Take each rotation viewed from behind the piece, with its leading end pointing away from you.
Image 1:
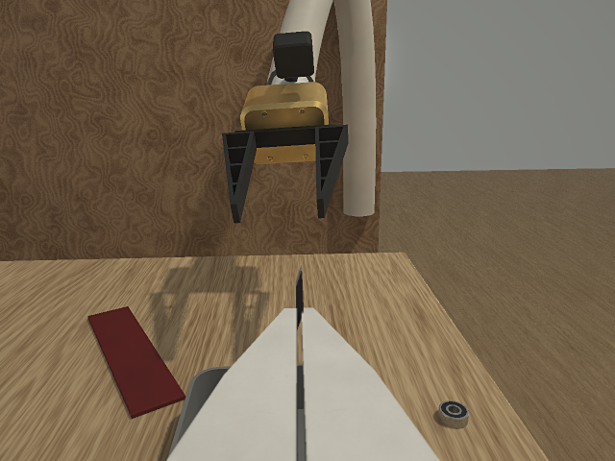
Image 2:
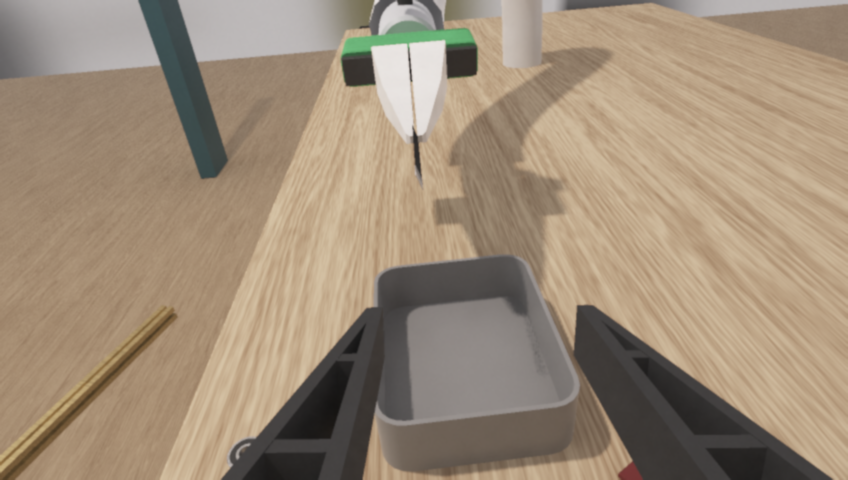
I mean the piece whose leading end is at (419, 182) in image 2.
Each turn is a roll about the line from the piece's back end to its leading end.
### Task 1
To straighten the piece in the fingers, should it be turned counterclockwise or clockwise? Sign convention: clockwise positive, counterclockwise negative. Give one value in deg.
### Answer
-19
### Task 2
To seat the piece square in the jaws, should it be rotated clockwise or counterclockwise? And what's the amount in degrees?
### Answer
counterclockwise, 19°
